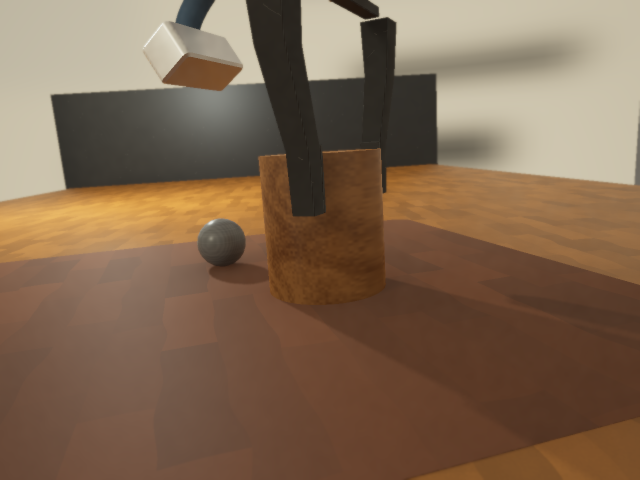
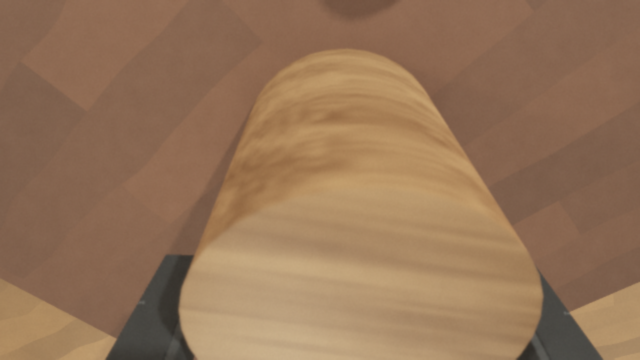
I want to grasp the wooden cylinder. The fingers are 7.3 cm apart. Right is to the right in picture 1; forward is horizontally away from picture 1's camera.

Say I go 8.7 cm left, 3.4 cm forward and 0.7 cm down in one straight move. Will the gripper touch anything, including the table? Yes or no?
No
